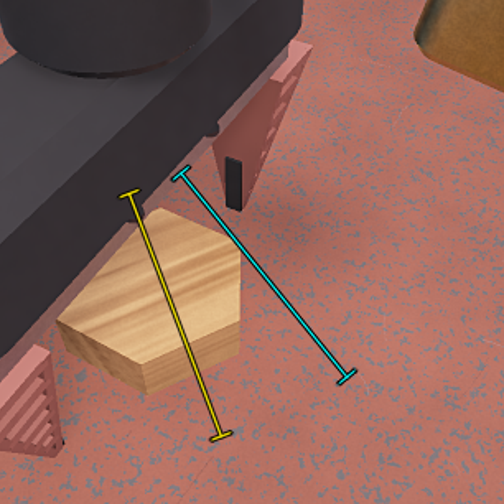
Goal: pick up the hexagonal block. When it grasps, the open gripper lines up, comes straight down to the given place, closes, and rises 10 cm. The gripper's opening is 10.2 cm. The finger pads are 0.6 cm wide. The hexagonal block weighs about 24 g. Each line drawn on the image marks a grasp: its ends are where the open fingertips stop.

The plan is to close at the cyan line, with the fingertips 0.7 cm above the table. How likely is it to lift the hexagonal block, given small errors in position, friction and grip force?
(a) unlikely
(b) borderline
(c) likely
a
